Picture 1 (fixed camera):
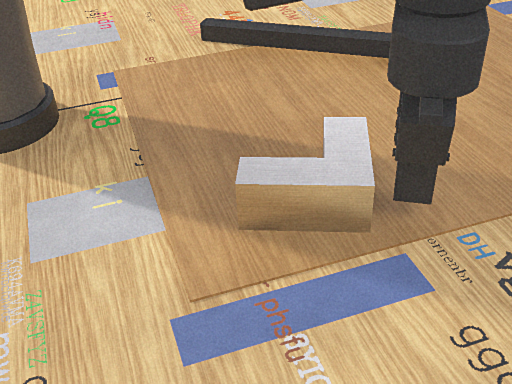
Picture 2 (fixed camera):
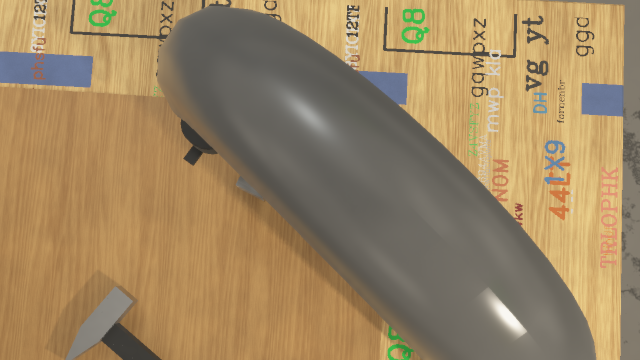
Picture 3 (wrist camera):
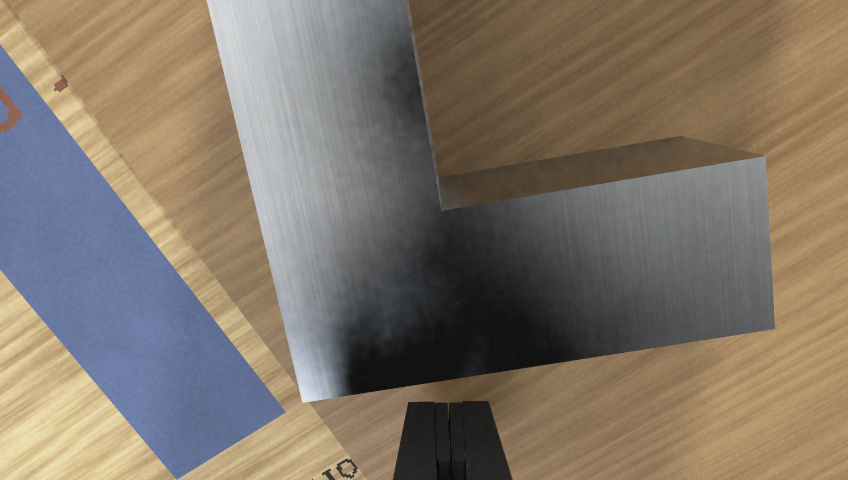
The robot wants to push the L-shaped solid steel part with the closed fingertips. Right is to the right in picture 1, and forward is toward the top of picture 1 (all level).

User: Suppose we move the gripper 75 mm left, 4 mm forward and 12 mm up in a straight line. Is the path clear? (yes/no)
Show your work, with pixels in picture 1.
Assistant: Path of the gripper's tip: (412, 194) to (286, 178)
Height above the table: 13 mm to 25 mm
After 13 mm, a finger hits the L-shaped solid steel part at (373, 172).
Answer: no
